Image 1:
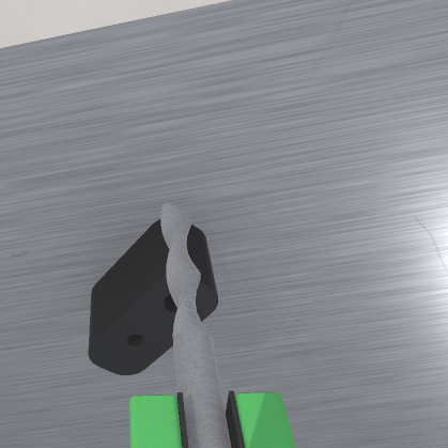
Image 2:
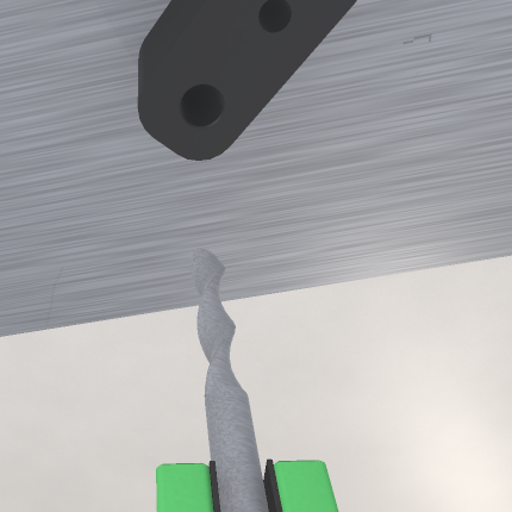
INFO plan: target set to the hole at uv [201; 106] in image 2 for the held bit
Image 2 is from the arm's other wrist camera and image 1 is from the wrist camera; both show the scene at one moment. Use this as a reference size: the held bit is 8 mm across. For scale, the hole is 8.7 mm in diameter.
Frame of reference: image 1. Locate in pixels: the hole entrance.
(176, 303)
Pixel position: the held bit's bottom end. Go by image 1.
(174, 212)
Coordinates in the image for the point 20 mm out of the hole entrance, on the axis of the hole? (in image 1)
(182, 353)
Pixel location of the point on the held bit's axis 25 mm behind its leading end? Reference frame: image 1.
(183, 275)
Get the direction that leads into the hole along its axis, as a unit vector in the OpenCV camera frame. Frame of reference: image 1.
[-0.02, -0.64, 0.76]
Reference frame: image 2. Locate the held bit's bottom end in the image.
(206, 257)
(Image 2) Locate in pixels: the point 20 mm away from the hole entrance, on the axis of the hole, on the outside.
(210, 150)
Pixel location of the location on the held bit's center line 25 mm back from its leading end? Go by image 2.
(216, 327)
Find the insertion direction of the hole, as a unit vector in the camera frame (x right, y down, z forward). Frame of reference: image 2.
[-0.02, -0.64, 0.76]
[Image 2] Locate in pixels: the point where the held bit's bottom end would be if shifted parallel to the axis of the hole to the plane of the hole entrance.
(205, 253)
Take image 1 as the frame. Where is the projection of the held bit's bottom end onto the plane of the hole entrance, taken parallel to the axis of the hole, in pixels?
(174, 208)
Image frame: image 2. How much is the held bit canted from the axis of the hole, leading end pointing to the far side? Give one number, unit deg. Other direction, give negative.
0.0
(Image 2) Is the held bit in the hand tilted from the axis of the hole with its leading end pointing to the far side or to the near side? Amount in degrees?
0.0°
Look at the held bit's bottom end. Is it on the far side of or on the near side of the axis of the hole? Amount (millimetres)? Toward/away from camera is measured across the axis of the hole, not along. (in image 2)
Far side, 36.2 mm
